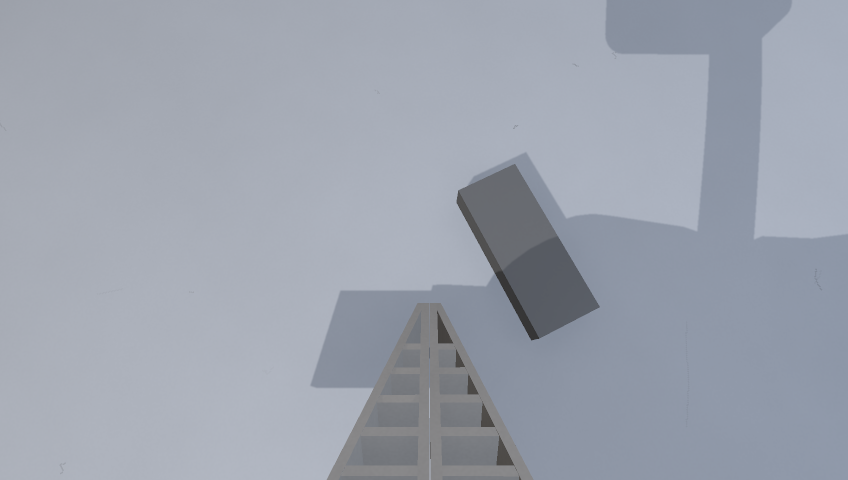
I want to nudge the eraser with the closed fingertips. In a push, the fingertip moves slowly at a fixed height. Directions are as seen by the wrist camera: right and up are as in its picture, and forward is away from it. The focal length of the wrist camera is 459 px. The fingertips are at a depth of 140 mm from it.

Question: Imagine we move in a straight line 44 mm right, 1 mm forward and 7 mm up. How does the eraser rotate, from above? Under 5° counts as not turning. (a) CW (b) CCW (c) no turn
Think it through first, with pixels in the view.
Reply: The push goes from [429, 318] to [572, 296].
In the view, it goes mostly right.
The center of mass is at [523, 250].
The push's line passes below the center of mass.
Pushing right, below the center of mass, turns it counterclockwise.
Answer: b

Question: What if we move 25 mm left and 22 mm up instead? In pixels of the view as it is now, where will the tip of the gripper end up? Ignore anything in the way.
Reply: [345, 246]
